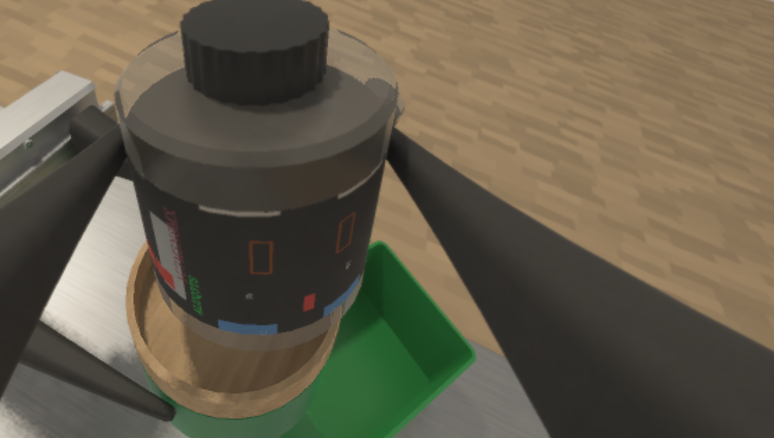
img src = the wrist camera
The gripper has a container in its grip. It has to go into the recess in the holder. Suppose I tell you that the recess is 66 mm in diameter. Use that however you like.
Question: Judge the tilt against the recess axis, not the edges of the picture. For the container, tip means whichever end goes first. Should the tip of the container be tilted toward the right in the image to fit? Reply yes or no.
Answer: no
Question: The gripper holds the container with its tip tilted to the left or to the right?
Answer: The tip is tilted to the right.
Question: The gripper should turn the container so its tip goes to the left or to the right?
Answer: So the tip goes to the left.
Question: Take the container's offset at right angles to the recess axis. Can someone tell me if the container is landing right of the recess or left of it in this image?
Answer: It's landing right of it.
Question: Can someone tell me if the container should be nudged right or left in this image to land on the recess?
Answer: It should be nudged left.
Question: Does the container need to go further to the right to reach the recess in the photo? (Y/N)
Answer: N
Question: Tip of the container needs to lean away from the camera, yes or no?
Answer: Yes
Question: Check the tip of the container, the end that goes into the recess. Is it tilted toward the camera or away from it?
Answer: Toward the camera
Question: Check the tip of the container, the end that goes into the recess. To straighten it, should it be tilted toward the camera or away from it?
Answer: Away from it
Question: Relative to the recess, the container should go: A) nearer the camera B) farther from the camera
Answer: A
